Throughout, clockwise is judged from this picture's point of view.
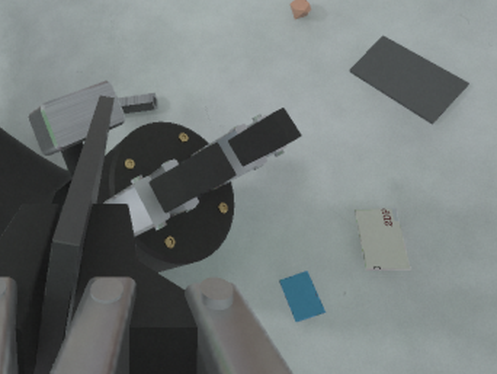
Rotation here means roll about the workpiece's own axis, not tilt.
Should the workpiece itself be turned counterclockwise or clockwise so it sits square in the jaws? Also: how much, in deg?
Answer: 10° counterclockwise
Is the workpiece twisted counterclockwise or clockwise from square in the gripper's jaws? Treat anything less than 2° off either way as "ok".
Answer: clockwise
